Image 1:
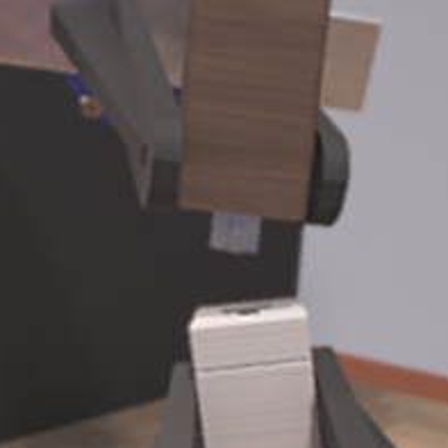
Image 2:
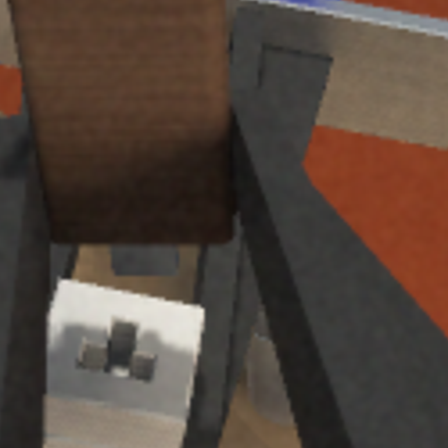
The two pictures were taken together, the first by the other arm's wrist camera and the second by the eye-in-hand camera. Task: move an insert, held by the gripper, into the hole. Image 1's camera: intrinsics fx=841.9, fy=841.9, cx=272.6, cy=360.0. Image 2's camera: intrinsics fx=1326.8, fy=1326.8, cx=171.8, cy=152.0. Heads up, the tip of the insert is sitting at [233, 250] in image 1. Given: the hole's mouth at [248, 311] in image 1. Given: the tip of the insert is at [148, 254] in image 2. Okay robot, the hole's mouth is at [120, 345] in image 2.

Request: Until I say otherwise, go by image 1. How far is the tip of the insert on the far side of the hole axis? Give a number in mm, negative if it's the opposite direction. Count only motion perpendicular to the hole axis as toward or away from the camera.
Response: -4.7
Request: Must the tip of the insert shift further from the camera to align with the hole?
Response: Yes
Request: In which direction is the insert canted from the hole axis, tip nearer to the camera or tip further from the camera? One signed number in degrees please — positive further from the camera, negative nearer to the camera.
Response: 0
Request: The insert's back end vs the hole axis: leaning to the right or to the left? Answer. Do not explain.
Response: Right
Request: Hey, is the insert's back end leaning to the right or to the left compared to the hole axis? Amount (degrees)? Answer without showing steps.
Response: Right, 13°
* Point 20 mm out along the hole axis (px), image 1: [233, 177]
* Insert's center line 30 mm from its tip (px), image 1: [256, 32]
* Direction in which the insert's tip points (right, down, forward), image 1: [-0.11, 0.97, 0.20]
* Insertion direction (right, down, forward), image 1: [0.11, 0.97, 0.22]
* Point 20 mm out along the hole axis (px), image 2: [145, 212]
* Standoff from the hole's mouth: 9.8 mm
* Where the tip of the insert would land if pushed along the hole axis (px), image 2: [136, 316]
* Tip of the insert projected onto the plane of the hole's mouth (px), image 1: [241, 316]
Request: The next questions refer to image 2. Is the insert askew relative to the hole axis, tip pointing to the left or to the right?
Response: Right
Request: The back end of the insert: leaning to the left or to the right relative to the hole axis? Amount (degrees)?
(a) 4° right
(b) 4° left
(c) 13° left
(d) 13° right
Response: c
